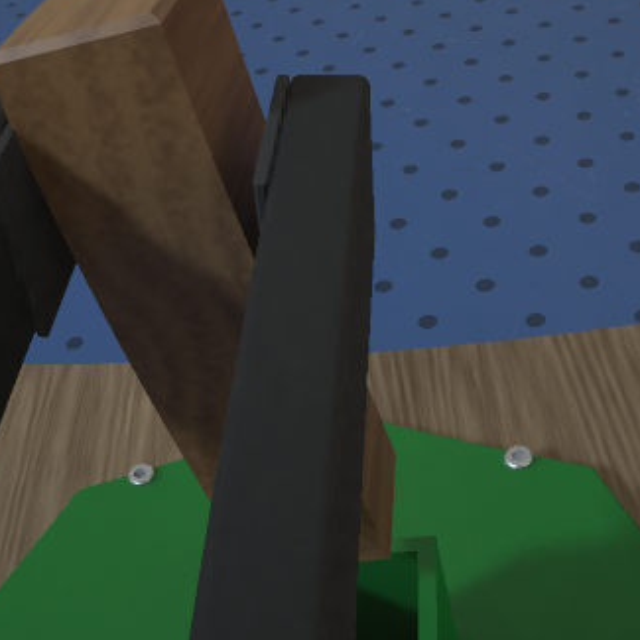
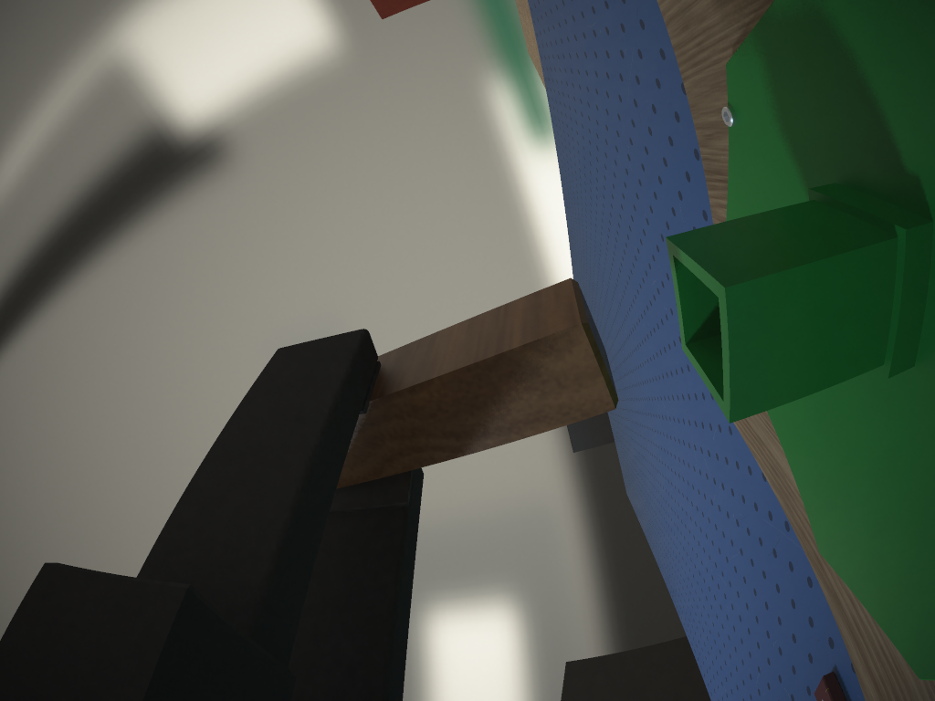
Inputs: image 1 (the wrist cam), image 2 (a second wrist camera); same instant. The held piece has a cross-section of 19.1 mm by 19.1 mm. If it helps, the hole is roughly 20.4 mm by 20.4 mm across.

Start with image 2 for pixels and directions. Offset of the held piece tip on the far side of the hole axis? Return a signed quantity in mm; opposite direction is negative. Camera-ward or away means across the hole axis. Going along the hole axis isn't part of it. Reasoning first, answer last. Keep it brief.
Image 2: tip at (598, 338), hole at (699, 325)
Image 1: tip at (329, 515), hole at (350, 608)
Let g be the gap along the axis, d the offset away from image 2's camera, and s the offset downward in image 2
s ≈ -2.7 mm
In image 2 it looks 19.0 mm out along the axis: 0.96 g + 0.29 d = 19.0
In image 1 it looks 13.7 mm out along the axis: 0.51 g + 0.84 d - 0.18 s = 13.7
Solving: g = 18.4 mm, d = 4.5 mm
=> 4.5
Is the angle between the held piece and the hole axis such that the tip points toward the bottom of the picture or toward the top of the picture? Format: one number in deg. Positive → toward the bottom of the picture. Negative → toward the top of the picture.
-4
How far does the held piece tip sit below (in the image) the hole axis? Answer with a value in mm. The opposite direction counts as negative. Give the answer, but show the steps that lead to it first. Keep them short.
Tip at (598, 338), hole at (699, 325)
Gap along the axis ≈ 18.6 mm
Pushed straight in, it lands at (689, 312)
Its miss has a component of 14.6 px toward the top of the picture
Scale that way ≈ 5.42 px/mm
Offset = 14.6 / 5.42 = 2.7 mm
=> -2.7
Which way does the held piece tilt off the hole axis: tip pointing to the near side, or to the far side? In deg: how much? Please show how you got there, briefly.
If it were straight, the held piece would be seen about 86° from end-on
It's seen about 93° from end-on
Its back end leans 93 - 86 = 7° to the far side, so its tip points to the near side
=> 7 degrees to the near side
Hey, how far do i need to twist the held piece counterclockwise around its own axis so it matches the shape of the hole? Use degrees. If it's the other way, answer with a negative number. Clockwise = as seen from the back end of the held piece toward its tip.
0
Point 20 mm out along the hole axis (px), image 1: (324, 539)
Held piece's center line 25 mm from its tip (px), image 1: (268, 395)
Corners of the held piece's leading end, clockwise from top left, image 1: (279, 478), (390, 464), (385, 557), (264, 568)
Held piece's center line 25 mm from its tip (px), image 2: (479, 381)
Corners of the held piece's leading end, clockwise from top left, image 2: (577, 282), (605, 350), (618, 400), (588, 323)
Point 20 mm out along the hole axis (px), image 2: (596, 354)
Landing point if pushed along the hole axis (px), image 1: (351, 580)
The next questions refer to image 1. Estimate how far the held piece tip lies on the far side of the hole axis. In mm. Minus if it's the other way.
4.8
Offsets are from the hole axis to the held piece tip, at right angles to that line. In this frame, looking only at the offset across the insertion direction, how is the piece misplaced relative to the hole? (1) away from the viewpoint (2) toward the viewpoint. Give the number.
1
